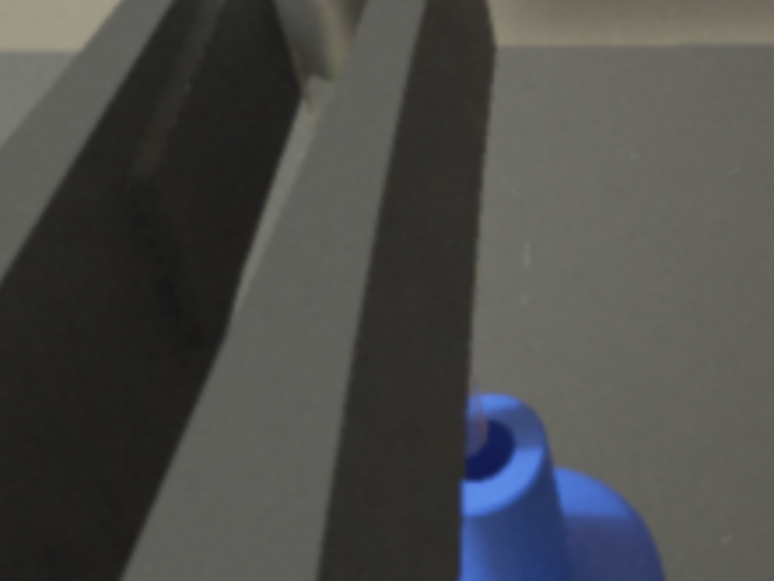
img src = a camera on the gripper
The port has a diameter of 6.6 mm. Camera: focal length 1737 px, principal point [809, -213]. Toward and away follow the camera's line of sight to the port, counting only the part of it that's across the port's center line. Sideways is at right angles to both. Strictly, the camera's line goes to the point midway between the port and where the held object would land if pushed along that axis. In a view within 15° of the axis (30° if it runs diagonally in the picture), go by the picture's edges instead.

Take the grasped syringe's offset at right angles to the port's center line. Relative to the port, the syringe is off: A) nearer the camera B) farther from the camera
B
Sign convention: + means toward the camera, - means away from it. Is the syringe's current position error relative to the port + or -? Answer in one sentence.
The error is -.
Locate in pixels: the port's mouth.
[480, 450]
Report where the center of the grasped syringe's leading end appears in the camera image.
[461, 435]
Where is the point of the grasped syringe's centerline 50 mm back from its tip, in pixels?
[362, 59]
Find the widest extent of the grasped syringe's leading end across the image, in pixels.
53 px
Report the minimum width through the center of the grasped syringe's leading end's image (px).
42 px
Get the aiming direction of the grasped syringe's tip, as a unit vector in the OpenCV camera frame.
[0.03, 0.80, 0.60]
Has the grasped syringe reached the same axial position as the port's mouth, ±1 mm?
yes
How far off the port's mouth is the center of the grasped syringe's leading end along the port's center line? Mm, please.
0.2 mm
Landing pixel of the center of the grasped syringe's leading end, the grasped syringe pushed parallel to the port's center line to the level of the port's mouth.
[462, 436]
